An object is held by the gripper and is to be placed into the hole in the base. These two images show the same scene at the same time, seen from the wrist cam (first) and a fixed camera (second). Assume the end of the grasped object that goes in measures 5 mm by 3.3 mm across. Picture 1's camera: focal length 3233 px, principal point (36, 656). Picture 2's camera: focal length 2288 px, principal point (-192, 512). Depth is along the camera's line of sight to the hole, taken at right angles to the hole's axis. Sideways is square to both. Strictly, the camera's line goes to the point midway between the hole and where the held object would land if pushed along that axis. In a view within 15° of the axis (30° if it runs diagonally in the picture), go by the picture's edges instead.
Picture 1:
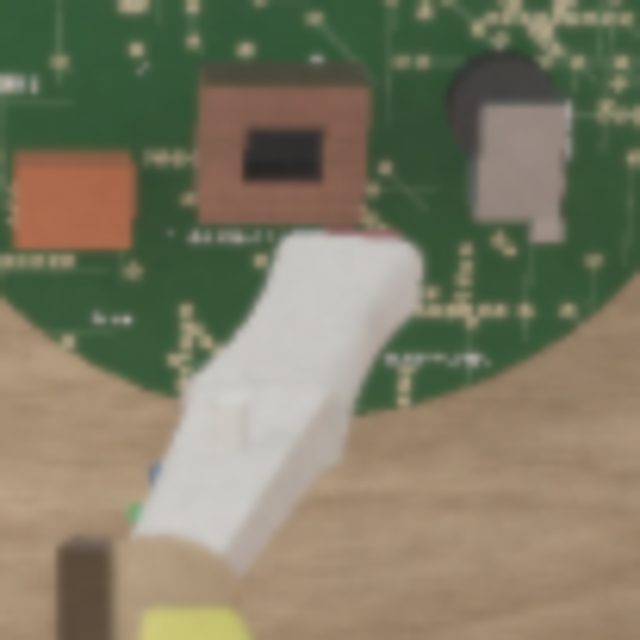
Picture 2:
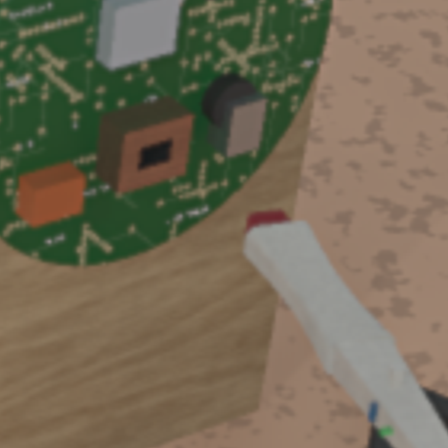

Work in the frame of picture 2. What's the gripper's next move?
Swing the object's rear end 9° toward the top of the picture and 12° away from the viewer, pivoting on its leading end. Shift the object 2.4 mm toward the bottom of the picture and 2.7 mm toward the viewer. Then guide it straight in.
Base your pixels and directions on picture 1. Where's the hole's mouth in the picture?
(283, 155)
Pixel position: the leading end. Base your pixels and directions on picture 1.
(361, 252)
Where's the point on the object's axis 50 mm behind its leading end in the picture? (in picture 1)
(195, 538)
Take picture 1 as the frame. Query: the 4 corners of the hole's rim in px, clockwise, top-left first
(244, 128), (325, 128), (322, 182), (242, 182)
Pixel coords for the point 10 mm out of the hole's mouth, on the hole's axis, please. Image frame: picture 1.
(294, 200)
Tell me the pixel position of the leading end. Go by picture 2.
(262, 220)
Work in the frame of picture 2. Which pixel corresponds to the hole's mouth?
(155, 154)
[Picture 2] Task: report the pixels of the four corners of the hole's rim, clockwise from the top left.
(140, 147), (173, 137), (170, 161), (137, 171)
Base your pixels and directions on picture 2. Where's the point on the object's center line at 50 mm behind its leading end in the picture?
(420, 438)
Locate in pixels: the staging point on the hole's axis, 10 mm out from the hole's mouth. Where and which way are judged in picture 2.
(196, 189)
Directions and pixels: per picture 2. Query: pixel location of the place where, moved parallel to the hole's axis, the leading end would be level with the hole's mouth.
(176, 149)
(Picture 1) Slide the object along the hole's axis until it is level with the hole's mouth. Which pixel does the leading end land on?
(335, 156)
